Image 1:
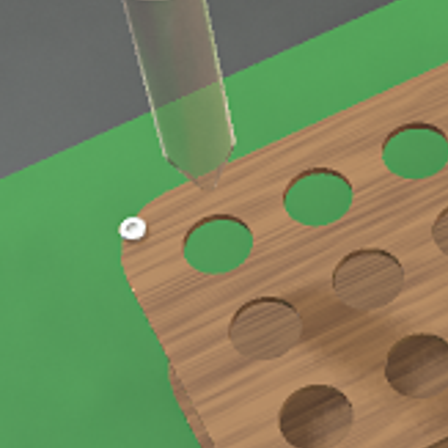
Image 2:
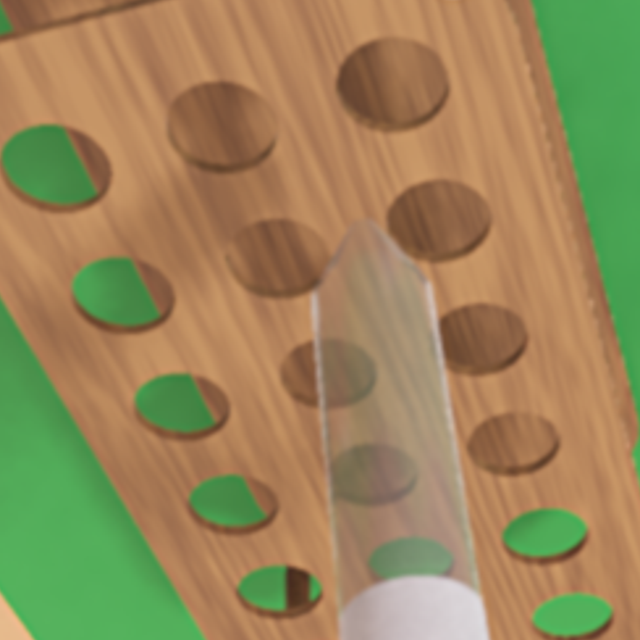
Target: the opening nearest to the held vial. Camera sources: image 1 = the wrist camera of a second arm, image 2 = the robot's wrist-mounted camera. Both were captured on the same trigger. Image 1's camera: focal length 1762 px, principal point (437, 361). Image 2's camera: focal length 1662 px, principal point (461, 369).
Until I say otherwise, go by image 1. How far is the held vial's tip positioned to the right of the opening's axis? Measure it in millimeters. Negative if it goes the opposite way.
+1.6

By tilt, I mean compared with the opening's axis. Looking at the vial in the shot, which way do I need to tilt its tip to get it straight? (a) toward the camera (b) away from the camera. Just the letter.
b

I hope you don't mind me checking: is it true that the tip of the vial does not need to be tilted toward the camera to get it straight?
Yes

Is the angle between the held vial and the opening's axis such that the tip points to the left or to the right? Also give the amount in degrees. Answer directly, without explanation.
left, 2.4 deg

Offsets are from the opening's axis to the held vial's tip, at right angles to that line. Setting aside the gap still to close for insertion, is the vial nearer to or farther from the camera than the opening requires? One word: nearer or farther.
nearer
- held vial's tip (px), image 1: (208, 184)
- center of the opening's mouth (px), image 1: (217, 243)
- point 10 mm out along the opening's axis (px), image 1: (208, 215)
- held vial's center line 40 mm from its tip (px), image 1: (171, 30)
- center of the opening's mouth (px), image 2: (393, 86)
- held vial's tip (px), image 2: (363, 229)
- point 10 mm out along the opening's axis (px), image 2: (395, 134)
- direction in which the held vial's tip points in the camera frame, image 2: [-0.12, -0.71, 0.69]
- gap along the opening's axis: 25.2 mm
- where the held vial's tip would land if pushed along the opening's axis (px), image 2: (360, 99)
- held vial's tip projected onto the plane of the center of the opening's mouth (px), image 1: (230, 258)

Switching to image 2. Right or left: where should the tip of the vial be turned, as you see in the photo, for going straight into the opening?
right

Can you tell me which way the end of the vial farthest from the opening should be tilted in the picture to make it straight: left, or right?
Left
